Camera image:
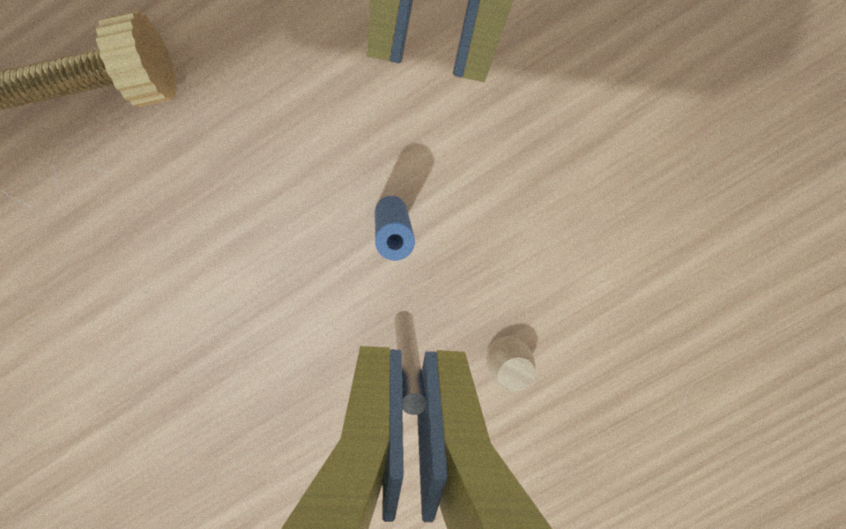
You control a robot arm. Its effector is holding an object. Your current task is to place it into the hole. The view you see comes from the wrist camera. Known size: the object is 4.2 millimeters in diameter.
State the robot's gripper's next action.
It's lined up and straight, so push it straight in.
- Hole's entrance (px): (395, 242)
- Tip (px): (403, 319)
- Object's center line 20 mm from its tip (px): (409, 364)
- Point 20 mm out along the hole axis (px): (397, 261)
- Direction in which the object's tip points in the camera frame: [-0.09, -0.33, 0.94]
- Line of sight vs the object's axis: 25°
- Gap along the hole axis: 62 mm
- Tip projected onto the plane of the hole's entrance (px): (393, 241)
